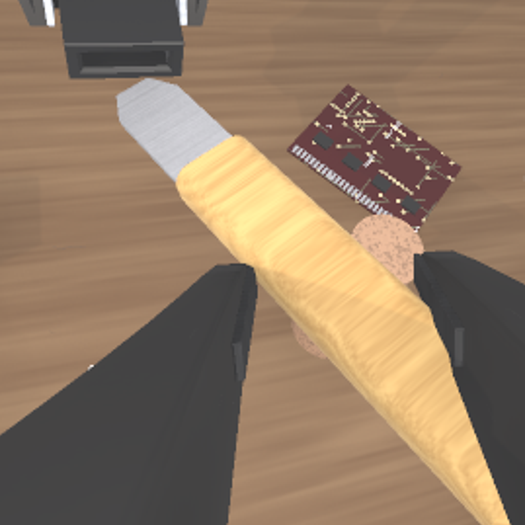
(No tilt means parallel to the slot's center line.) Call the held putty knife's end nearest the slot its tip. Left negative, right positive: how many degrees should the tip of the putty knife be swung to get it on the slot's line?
23°
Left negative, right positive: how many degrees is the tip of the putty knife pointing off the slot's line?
-23°
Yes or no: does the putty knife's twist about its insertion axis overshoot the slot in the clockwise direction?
No
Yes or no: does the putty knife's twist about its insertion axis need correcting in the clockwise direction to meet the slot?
Yes
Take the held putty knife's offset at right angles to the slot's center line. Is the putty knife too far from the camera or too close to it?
Too far from the camera, by 4.4 mm.
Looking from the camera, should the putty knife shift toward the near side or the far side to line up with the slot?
Near side
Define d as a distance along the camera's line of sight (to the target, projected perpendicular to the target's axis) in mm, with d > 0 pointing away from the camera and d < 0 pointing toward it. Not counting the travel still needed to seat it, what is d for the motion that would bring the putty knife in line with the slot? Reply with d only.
-4.4
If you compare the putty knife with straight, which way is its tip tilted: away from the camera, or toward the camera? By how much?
Away from the camera, 19 degrees
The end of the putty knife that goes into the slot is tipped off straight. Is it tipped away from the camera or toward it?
away
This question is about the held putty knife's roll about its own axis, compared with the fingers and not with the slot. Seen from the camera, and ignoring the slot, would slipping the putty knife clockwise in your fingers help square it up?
Yes
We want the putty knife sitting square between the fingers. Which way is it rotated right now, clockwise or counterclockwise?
Right now it's rotated counterclockwise, by 6°.
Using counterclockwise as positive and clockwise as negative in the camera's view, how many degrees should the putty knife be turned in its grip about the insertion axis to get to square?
-6°
